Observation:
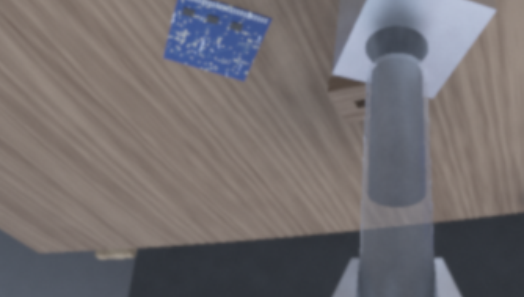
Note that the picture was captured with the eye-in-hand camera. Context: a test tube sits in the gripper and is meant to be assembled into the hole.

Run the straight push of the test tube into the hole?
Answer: Yes. It's lined up and straight, so guide it straight in.
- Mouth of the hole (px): (396, 48)
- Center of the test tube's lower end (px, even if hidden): (396, 71)
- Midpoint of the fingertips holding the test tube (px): (396, 270)
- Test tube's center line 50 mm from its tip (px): (396, 189)
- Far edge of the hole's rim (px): (396, 69)
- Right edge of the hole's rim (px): (428, 48)
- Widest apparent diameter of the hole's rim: 64 px
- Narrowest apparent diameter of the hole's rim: 43 px
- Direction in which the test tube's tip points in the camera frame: [0.00, -0.84, 0.54]
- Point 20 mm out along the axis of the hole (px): (396, 88)
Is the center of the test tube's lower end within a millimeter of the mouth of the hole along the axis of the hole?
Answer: No
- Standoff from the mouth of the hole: 11.7 mm
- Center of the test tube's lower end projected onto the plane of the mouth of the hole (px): (396, 48)
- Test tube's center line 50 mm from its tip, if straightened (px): (396, 189)
